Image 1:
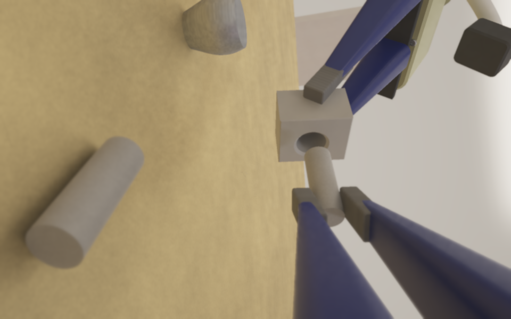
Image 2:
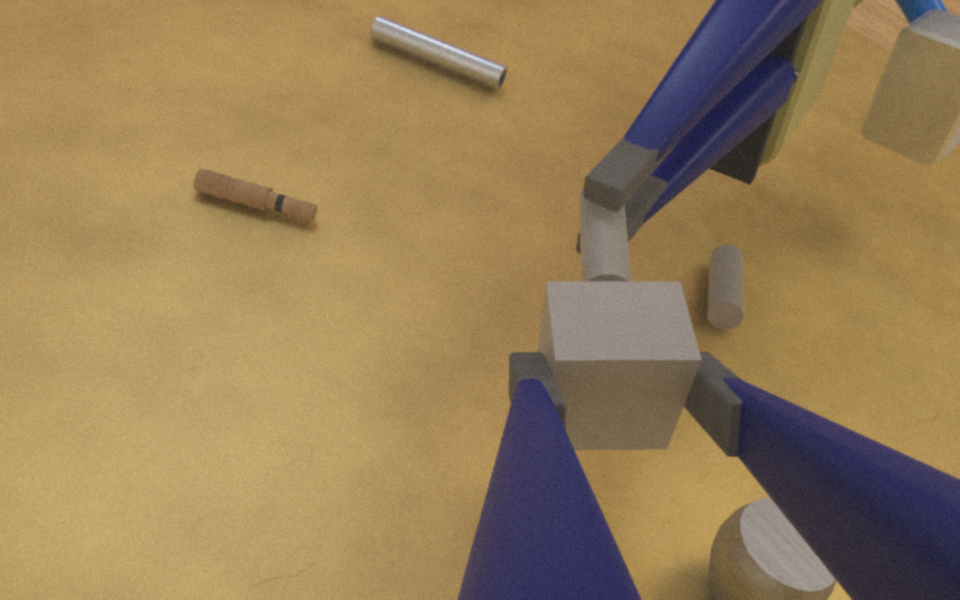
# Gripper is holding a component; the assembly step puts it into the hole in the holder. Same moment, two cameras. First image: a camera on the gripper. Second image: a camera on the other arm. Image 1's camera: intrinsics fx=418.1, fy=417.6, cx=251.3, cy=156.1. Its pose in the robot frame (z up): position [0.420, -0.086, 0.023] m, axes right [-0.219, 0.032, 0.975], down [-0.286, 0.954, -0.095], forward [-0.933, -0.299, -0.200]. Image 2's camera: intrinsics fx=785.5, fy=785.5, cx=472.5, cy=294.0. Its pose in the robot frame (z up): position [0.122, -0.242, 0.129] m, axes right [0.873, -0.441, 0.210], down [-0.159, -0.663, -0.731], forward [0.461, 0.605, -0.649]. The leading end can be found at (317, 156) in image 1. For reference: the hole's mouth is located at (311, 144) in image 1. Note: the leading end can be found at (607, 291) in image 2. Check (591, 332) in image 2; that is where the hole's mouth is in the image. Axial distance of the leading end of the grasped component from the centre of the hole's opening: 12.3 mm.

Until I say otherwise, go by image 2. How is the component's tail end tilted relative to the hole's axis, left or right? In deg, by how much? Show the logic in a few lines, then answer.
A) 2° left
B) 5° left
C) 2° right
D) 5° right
Leading end at (607, 291)
30 mm back along its center line: (602, 210)
If it were straight, that would be at (591, 208)
The difference has a component of 10.0 px right
At about 3.81 px/mm, that's 10.0 / 3.81 = 2.6 mm
Its tail end leans asin(2.6 / 30) = 5° that way, so its leading end points left
Final answer: D
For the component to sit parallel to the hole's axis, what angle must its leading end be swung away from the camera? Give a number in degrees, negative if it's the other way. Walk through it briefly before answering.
Leading end at (607, 291)
30 mm back along its center line: (602, 210)
If it were straight, that would be at (591, 208)
The difference has a component of 3.2 px away from the camera
At about 2.77 px/mm, that's 3.2 / 2.77 = 1.2 mm
Its tail end leans asin(1.2 / 30) = 2° that way, so its leading end points toward the camera
Final answer: 2
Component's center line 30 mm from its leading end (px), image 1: (327, 206)
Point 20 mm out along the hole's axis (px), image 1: (317, 176)
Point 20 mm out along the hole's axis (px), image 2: (581, 270)
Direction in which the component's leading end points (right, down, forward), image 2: [-0.07, 0.73, -0.68]
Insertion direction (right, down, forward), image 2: [0.02, 0.74, -0.67]
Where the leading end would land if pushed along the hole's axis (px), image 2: (614, 331)
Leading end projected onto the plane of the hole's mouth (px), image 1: (313, 137)
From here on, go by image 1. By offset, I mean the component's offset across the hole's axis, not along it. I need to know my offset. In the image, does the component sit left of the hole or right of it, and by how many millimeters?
Right of it, 1.6 mm
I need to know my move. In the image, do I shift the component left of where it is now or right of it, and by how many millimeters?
Left of it, 1.6 mm
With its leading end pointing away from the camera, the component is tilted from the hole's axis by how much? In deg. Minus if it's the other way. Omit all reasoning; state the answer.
5
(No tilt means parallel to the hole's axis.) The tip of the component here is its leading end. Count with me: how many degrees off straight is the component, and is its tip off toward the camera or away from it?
5 degrees, away from the camera.
